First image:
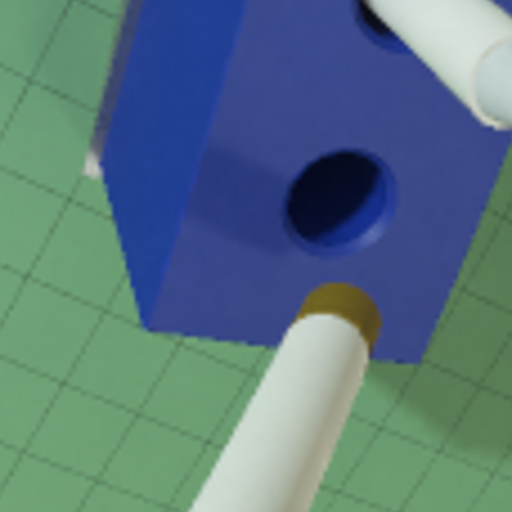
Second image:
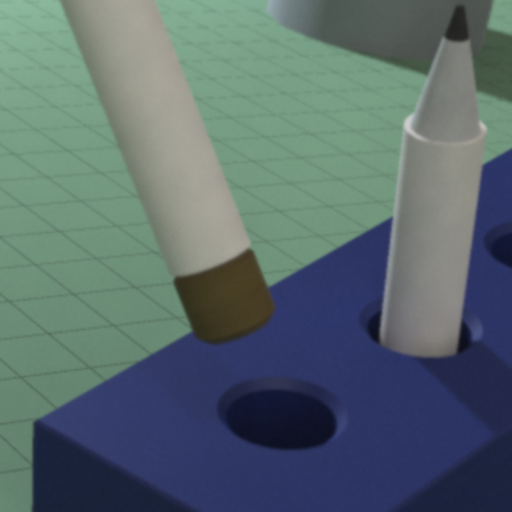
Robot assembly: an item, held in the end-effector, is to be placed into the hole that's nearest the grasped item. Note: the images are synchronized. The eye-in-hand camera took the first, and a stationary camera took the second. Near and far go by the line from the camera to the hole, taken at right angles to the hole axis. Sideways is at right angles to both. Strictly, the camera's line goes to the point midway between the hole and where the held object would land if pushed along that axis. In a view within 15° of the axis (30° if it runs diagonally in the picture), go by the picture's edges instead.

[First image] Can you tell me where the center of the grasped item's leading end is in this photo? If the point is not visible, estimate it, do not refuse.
(342, 316)
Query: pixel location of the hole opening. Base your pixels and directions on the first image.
(340, 204)
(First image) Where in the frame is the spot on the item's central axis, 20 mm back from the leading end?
(299, 410)
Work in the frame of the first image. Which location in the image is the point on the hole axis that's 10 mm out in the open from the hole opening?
(366, 246)
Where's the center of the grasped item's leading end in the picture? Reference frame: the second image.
(238, 330)
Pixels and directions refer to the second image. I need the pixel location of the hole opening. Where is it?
(282, 412)
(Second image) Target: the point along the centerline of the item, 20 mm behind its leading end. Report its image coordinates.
(171, 160)
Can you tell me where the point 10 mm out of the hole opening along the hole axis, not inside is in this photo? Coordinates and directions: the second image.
(288, 337)
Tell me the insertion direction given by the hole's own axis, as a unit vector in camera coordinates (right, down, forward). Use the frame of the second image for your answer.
[0.01, 0.87, 0.50]
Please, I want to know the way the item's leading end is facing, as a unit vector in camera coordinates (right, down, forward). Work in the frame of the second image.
[0.38, 0.91, 0.16]
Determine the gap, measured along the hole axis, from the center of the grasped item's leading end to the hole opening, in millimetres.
13.5
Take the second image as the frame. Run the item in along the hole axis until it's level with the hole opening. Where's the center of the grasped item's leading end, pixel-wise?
(231, 432)
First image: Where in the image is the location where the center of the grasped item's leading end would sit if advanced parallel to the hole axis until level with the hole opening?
(310, 255)
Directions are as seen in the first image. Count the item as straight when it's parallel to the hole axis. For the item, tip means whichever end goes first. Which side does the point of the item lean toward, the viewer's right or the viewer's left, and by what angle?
The viewer's right, 22°
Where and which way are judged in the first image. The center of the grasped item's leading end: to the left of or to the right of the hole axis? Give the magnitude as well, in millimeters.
6.2 mm left
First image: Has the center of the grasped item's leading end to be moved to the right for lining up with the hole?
Yes
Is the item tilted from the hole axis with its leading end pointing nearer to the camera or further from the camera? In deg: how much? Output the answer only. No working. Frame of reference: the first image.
19° further
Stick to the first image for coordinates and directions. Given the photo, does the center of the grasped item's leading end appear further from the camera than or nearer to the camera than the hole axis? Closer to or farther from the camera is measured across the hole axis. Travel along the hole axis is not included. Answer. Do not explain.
Further
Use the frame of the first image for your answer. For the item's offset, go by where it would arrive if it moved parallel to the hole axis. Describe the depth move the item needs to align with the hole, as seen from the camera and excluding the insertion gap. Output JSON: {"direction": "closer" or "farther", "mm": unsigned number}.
{"direction": "closer", "mm": 4.1}
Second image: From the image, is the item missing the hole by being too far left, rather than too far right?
Yes
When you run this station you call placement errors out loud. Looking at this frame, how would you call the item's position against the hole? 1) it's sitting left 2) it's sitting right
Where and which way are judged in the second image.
1
